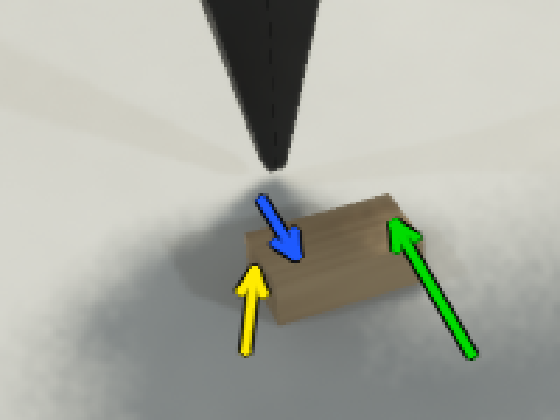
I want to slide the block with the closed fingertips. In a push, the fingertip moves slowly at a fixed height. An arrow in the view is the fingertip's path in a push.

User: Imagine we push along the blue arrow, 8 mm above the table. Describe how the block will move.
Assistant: It slides, and turns counterclockwise by about 20° (seen from above).
